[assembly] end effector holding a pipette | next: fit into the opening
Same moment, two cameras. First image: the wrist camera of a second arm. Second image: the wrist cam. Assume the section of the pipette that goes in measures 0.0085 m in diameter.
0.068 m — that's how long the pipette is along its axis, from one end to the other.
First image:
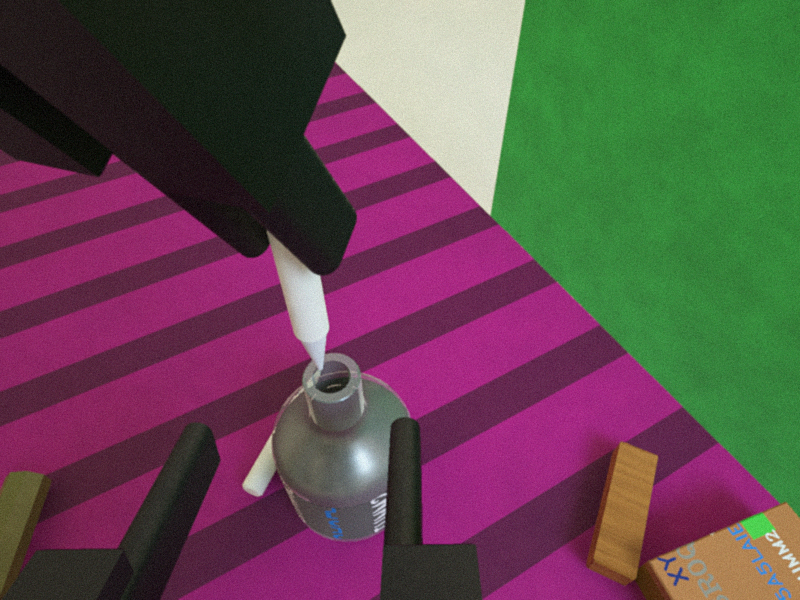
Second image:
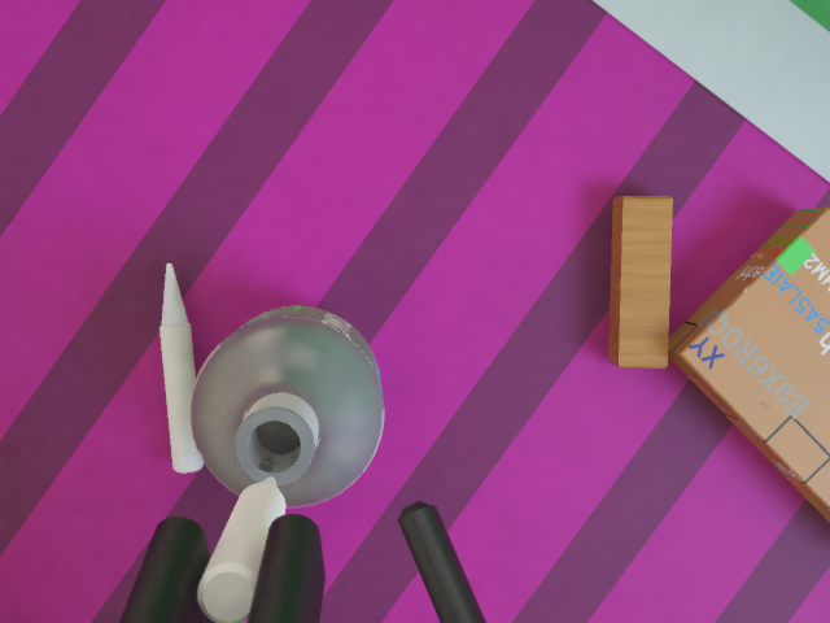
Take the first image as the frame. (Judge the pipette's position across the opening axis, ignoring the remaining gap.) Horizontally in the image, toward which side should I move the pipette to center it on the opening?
The right.
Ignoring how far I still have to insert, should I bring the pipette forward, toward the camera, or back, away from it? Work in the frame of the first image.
I should bring it back.
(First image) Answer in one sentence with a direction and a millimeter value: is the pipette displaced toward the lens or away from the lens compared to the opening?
It is displaced 4 mm toward the lens.
